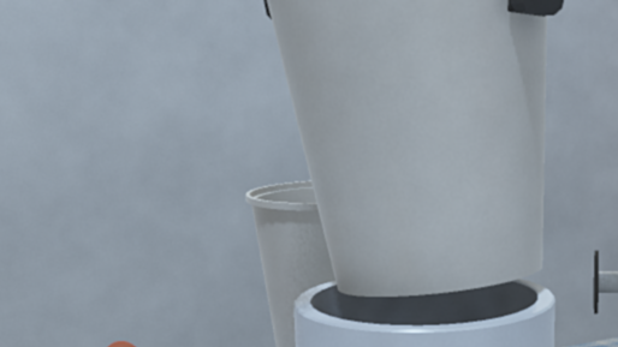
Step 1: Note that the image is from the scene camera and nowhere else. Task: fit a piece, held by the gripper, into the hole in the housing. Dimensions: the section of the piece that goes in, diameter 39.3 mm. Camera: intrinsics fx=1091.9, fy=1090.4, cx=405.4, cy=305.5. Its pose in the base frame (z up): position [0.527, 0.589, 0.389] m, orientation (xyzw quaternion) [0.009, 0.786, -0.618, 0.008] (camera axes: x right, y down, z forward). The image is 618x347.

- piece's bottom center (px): (439, 276)
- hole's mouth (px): (423, 296)
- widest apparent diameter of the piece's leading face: 205 px
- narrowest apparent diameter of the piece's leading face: 31 px
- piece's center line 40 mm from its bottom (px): (416, 64)
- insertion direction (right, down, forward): [0.02, 0.97, 0.24]
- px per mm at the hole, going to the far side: 1.2
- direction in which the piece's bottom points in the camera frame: [0.11, 0.98, 0.17]
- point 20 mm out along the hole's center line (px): (421, 189)
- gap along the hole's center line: 2 mm
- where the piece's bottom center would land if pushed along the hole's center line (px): (440, 288)

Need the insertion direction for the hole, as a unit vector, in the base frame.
[0.00, 0.00, -1.00]

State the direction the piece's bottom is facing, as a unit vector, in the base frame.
[-0.09, 0.07, -0.99]

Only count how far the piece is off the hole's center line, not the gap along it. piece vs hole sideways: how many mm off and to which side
3 mm, right

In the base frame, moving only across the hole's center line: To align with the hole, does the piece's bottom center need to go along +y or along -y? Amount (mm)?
+y, 7 mm

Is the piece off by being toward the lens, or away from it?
Away from the lens, 7 mm.

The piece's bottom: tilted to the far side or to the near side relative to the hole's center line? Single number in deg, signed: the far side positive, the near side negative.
-3.6

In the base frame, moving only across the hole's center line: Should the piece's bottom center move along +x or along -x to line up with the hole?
+x

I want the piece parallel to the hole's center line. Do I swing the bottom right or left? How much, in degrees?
left, 5.3°

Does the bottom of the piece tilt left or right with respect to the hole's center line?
right

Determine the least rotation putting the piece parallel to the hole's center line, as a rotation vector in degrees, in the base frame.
[-4, -5, 0]
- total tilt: 6.4°
